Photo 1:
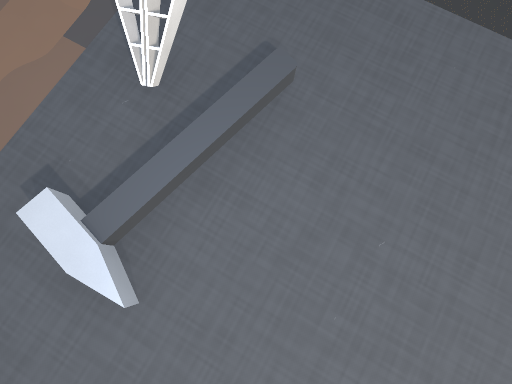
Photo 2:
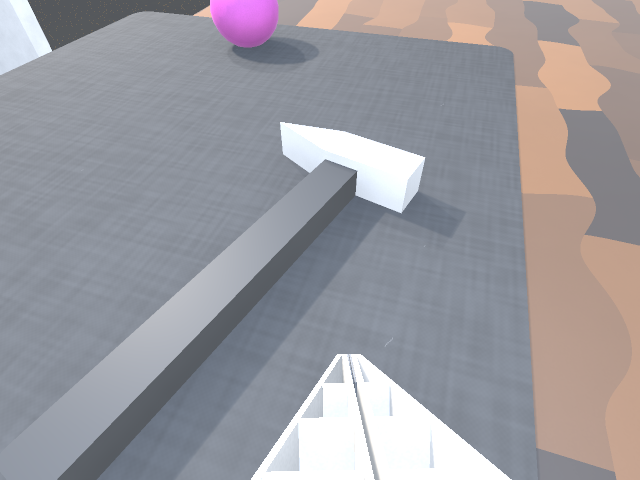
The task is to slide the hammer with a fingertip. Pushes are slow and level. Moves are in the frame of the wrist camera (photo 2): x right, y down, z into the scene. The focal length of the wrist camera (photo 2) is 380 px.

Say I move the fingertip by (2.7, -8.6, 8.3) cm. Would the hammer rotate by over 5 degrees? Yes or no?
Yes
